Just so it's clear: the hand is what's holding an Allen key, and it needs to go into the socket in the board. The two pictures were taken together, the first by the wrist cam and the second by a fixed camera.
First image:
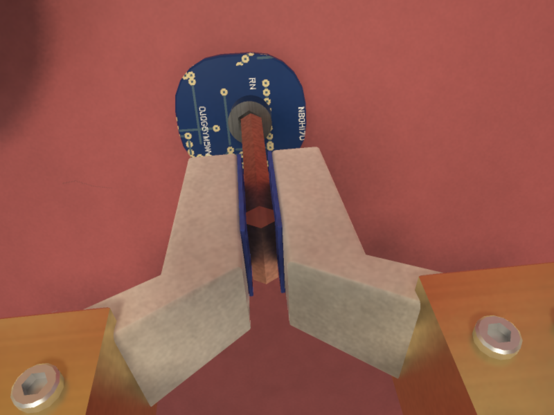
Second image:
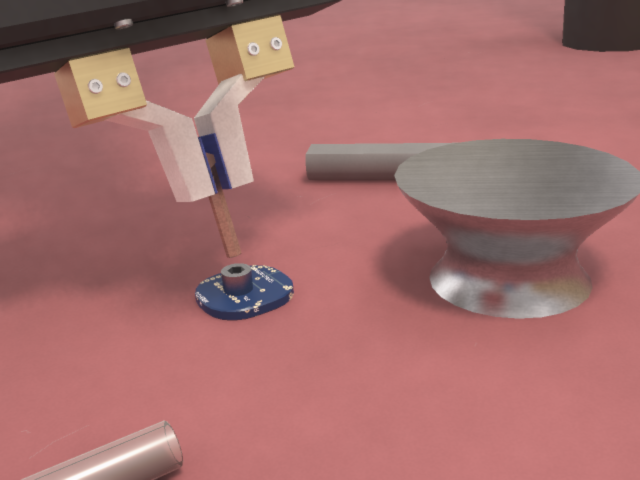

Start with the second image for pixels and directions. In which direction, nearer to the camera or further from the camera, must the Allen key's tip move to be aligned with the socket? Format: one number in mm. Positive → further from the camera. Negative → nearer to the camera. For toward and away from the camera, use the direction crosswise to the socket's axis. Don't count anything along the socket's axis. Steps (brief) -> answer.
The second image: tip at (234, 255), socket at (236, 270)
The first image: tip at (251, 122), socket at (249, 123)
Let g be the gap along the axis, d the offset away from the second image's camera, and s the offset to the right in the second image
s ≈ 0.0 mm
In the second image it looks 4.5 mm out along the axis: 0.9 g + 0.44 d = 4.5
In the first image it looks -0.1 mm out along the axis: 0.25 g + 0.95 d - 0.18 s = -0.1
Solving: g = 5.8 mm, d = -1.6 mm
Answer: 1.6

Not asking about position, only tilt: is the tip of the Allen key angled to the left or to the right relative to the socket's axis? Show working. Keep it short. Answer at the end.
Tip at (234, 255)
10 mm back along its center line: (225, 226)
If it were straight, that would be at (231, 227)
The difference has a component of 5.6 px to the left
At about 3.21 px/mm, that's 5.6 / 3.21 = 1.7 mm
Its rear end leans asin(1.7 / 10) = 10° that way, so its tip points to the right
Answer: right

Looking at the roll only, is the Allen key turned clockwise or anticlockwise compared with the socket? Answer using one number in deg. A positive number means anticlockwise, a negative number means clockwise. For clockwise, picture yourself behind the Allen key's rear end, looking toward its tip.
0

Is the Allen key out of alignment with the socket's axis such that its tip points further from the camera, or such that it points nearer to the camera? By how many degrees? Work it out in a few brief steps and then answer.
If it were straight, the Allen key would be seen about 65° from end-on
It's seen about 80° from end-on
Its rear end leans 80 - 65 = 15° further from the camera, so its tip points nearer to the camera
Answer: 15° nearer
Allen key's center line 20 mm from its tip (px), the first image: (257, 182)
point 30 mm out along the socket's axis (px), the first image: (242, 170)
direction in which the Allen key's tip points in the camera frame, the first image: [-0.10, -0.67, 0.74]
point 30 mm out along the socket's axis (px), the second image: (225, 182)
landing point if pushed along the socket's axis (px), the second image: (236, 272)
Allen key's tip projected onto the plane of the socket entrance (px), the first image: (252, 116)

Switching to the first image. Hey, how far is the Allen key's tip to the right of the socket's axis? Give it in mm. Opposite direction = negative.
0.6

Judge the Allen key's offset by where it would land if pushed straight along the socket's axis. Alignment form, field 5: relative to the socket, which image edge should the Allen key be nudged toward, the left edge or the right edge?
Left edge
